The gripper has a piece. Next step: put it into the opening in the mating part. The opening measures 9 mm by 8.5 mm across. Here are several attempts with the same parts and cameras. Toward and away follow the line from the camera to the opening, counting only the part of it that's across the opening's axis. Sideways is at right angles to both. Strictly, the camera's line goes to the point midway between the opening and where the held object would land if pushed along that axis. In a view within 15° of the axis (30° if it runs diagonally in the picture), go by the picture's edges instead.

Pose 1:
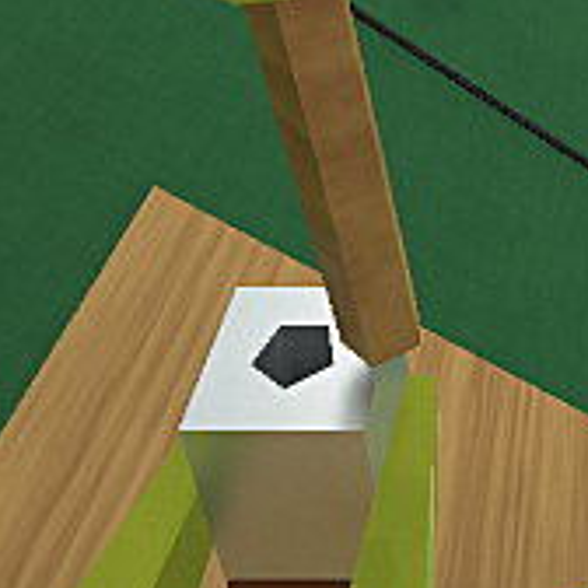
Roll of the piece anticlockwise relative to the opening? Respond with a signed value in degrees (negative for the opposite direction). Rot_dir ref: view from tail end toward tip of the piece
-5
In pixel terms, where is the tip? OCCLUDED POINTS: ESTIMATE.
(384, 332)
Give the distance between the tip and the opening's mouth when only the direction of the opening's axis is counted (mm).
3.8

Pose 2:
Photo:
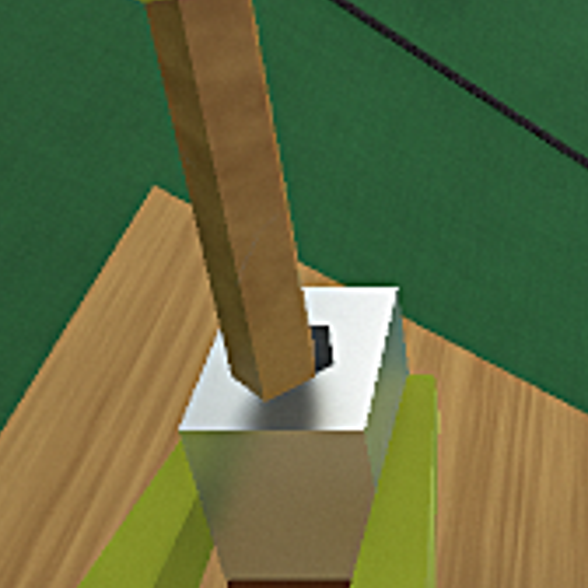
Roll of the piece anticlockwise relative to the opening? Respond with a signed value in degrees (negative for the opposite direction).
0
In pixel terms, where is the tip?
(277, 365)
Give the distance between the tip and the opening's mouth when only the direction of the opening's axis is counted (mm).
3.1

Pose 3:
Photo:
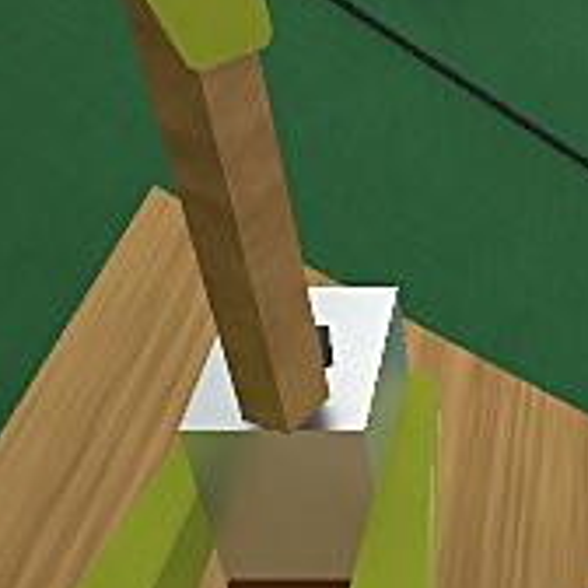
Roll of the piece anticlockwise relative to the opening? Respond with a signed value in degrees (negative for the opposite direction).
+19
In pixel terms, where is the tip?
(286, 397)
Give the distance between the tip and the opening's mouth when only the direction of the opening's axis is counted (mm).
1.5

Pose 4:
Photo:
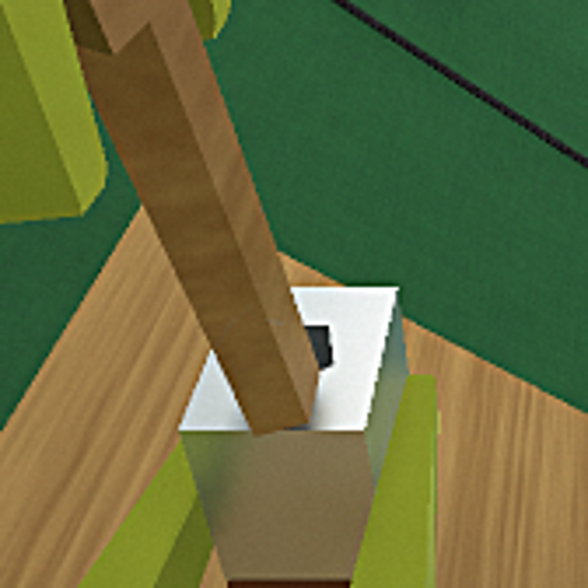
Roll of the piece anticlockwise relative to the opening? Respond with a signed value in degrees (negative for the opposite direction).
-20
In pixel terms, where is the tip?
(279, 396)
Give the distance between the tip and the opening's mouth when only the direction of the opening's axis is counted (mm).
1.0

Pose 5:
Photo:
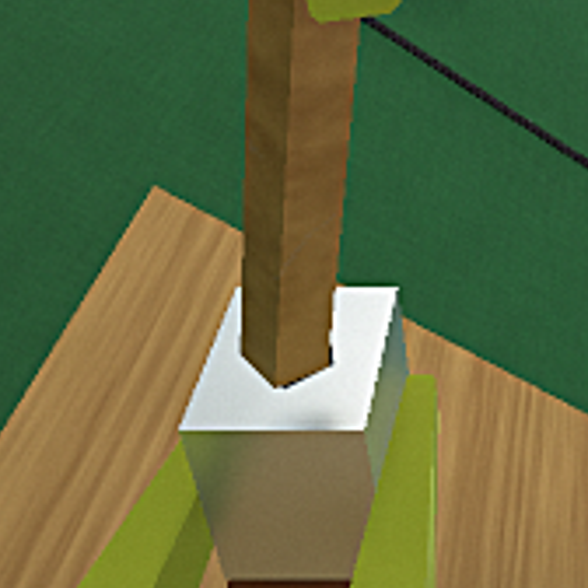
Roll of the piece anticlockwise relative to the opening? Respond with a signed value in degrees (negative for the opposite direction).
-2
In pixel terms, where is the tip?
(288, 349)
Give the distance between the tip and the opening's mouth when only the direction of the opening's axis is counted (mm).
7.6
